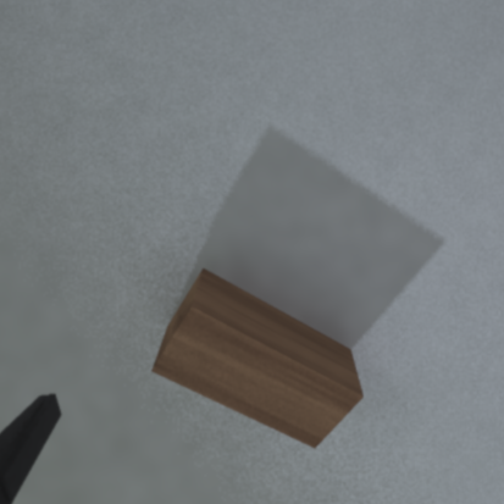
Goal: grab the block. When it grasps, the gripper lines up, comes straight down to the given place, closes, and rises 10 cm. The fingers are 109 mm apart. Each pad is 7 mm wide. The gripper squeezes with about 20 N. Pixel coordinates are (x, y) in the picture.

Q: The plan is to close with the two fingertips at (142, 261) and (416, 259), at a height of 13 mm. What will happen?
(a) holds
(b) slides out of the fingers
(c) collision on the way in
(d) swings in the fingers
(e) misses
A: e
